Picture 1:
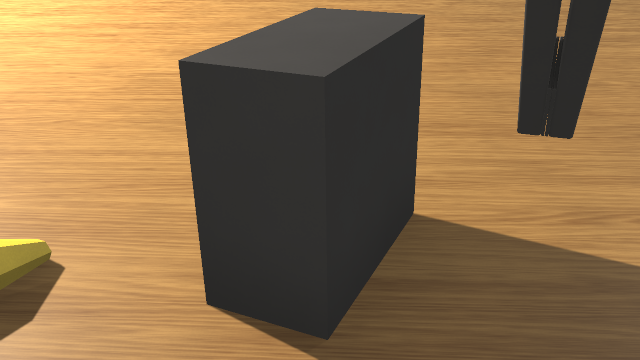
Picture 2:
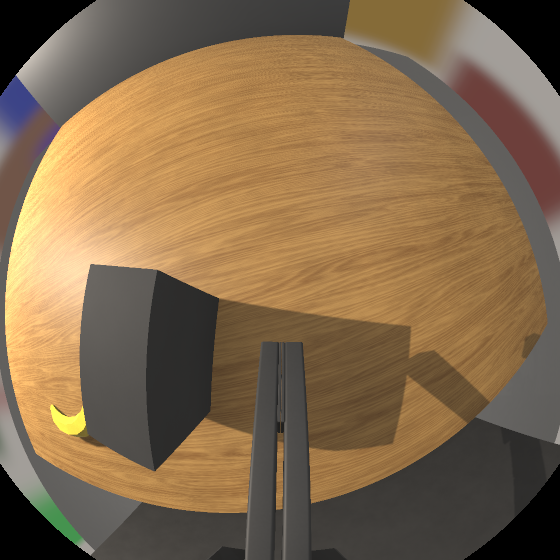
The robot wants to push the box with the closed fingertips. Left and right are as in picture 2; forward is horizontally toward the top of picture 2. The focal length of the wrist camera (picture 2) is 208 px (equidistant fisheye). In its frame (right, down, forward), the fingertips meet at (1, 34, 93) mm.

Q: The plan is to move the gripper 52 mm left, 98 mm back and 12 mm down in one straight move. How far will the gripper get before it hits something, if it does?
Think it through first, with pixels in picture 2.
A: Path of the gripper's tip: (281, 353) to (202, 480)
Height above the table: 66 mm to 54 mm
Nothing is in the way.
Answer: All the way

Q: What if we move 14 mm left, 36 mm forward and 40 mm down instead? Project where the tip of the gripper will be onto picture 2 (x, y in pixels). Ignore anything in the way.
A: (261, 290)

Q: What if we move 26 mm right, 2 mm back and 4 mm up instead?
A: (339, 357)
